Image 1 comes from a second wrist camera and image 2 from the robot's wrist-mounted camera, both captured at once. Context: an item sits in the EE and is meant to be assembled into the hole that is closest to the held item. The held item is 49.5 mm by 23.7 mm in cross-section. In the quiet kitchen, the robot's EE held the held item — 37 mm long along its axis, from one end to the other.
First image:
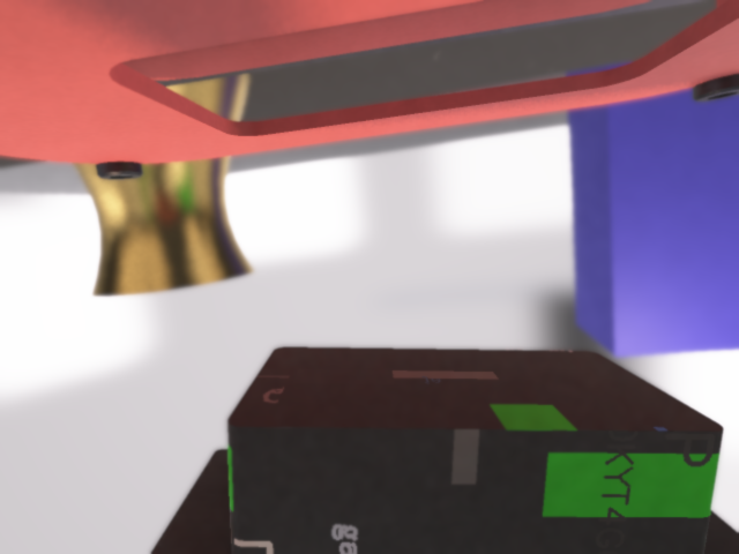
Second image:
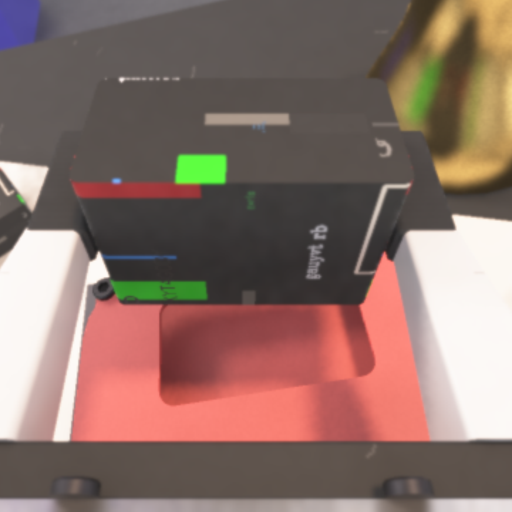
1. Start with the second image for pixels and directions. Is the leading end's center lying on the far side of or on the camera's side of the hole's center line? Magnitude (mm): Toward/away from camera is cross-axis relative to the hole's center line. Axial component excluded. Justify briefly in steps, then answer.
The second image: leading end at (241,253), hole at (260,334)
The first image: leading end at (453,379), hole at (429,77)
Let g be the gap along the axis, d the offset away from the second image's camera, and s the offset to the right in the second image
s ≈ 0.3 mm
In the second image it looks 16.8 mm out along the axis: 0.4 g + 0.92 d = 16.8
In the first image it looks 34.2 mm out along the axis: 0.96 g + 0.3 d + 0.01 s = 34.2
Solving: g = 34.6 mm, d = 3.2 mm
=> Far side, 3.2 mm
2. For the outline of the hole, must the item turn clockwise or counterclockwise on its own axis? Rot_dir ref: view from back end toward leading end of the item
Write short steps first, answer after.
Across its leading end, its midline runs from (126,253) to (357,253)
Matched to the hole, that would run from (124,264) to (354,243)
So it's rolled about 6° clockwise
=> Counterclockwise
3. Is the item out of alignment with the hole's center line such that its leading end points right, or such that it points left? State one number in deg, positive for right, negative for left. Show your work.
Leading end at (241,253)
30 mm back along its center line: (241,157)
If it were straight, that would be at (218,159)
The difference has a component of 23.5 px right
At about 5.94 px/mm, that's 23.5 / 5.94 = 4.0 mm
Its back end leans asin(4.0 / 30) = 8° that way, so its leading end points left
=> -8
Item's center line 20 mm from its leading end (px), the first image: (445,522)
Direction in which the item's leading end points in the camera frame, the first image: [0.02, -0.99, -0.15]
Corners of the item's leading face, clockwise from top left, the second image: (134,209), (349,209), (366,305), (116,305)
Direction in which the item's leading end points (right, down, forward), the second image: [0.00, 0.67, 0.75]
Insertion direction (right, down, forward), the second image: [0.13, 0.65, 0.75]
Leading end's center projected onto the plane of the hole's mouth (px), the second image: (259,322)
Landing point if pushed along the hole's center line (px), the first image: (427,87)
